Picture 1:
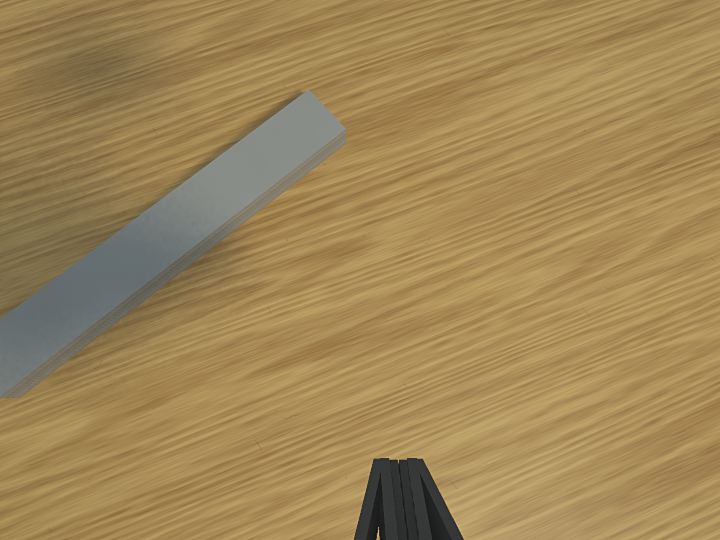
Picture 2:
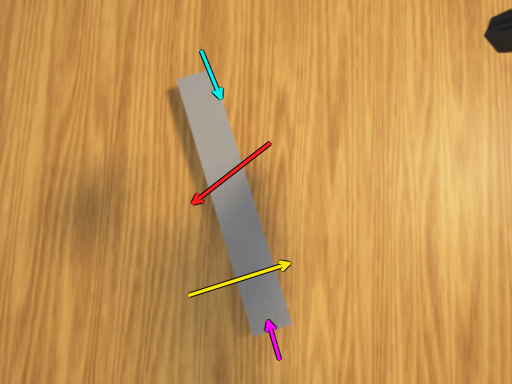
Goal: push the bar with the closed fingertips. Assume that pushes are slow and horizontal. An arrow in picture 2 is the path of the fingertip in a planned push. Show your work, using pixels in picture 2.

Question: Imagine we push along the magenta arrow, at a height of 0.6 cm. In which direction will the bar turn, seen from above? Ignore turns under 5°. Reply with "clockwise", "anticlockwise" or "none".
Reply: Center of mass: [232, 197]
Path: [279, 358] to [268, 321]
The line of the push goes through the center of mass.
That leaves almost no lever to turn it.
Answer: none
